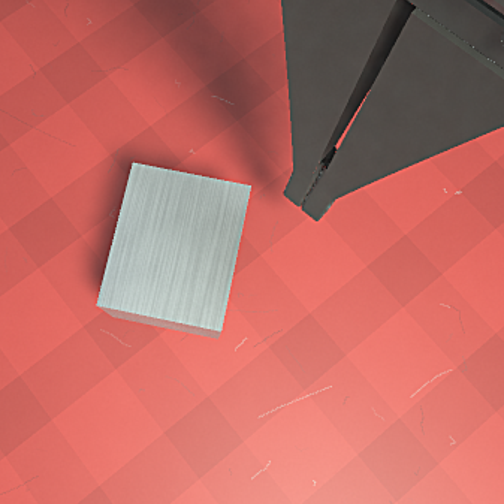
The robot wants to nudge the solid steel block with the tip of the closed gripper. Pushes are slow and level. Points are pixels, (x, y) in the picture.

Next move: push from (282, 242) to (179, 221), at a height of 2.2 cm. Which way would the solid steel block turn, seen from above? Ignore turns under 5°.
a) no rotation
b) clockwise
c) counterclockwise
c
